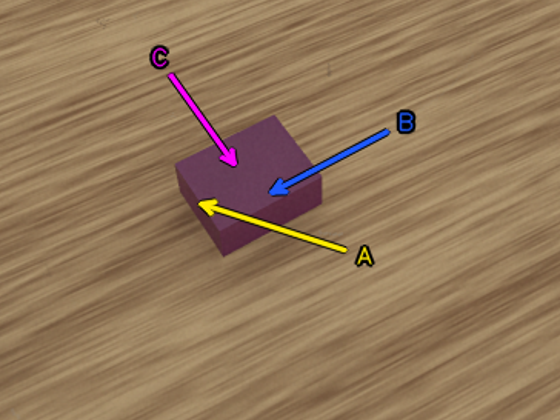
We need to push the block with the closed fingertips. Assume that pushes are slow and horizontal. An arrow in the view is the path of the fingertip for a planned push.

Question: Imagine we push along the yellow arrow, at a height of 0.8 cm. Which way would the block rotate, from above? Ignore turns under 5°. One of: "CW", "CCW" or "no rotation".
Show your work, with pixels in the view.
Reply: The push goes from (344, 250) to (201, 203).
In the view, it goes mostly left.
The center of mass is at (249, 184).
The push's line passes below the center of mass.
Pushing left, below the center of mass, turns it clockwise.
Answer: CW
